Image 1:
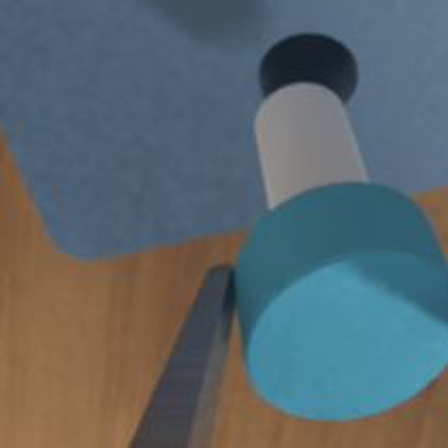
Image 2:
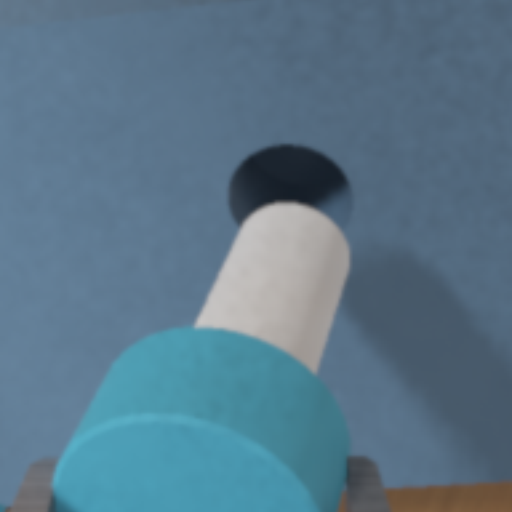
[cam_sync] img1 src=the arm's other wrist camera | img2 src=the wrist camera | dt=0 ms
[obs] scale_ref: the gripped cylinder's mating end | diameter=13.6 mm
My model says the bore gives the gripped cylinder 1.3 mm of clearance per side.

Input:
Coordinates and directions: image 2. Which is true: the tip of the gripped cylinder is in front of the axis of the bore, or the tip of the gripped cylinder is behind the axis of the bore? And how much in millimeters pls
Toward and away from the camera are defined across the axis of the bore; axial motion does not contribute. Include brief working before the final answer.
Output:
Image 2: tip at (293, 253), bore at (290, 200)
Image 1: tip at (300, 122), bore at (308, 76)
Let g be the gap along the axis, d the offset away from image 2's camera, and s the offset to the right in image 2
s ≈ 1.5 mm
In image 2 it looks 6.1 mm out along the axis: 0.52 g + 0.85 d - 0.01 s = 6.1
In image 1 it looks 6.8 mm out along the axis: 0.52 g - 0.84 d - 0.12 s = 6.8
Solving: g = 12.6 mm, d = -0.5 mm
Final answer: in front, 0.5 mm
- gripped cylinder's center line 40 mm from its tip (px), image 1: (350, 313)
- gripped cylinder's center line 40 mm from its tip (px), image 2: (199, 493)
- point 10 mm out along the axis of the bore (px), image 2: (282, 242)
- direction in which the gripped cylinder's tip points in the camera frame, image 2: [0.21, -0.47, 0.86]
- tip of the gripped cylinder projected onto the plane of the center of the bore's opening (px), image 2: (302, 198)
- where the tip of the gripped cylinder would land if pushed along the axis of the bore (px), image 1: (299, 78)
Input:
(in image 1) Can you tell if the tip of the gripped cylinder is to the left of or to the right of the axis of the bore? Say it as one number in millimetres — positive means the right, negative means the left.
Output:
-1.5
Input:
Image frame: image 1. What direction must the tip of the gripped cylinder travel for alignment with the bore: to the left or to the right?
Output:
right
